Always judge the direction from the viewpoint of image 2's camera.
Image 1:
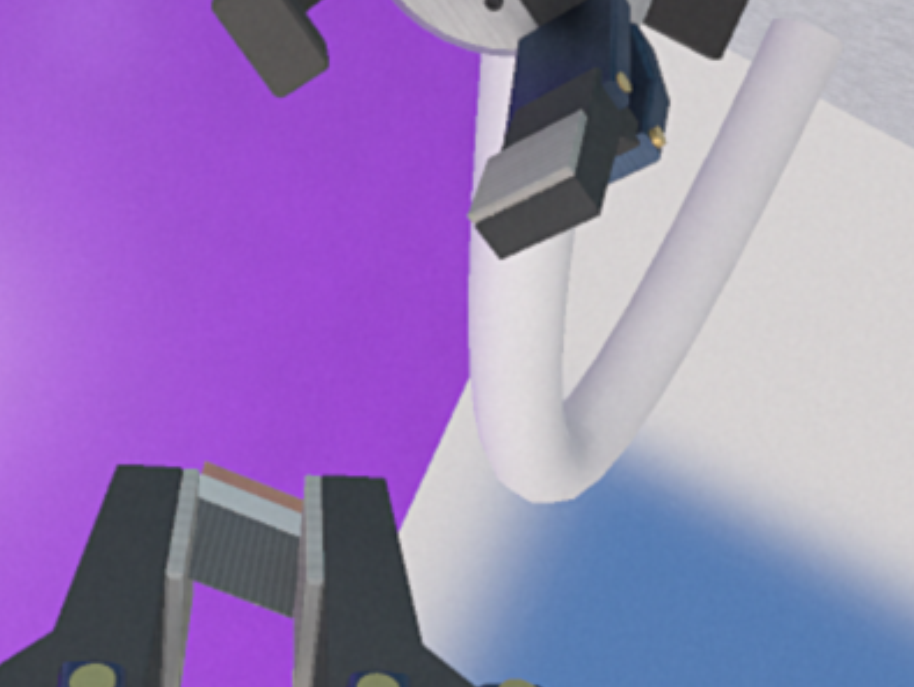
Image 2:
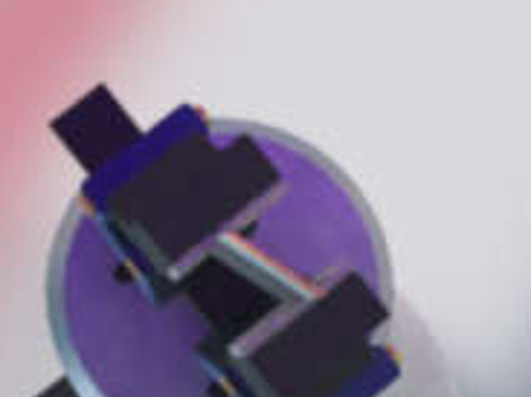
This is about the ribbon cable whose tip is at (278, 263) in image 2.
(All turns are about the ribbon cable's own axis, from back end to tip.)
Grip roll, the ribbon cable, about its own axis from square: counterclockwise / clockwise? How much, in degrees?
18.7° counterclockwise
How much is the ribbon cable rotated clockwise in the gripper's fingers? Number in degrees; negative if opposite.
-18.7
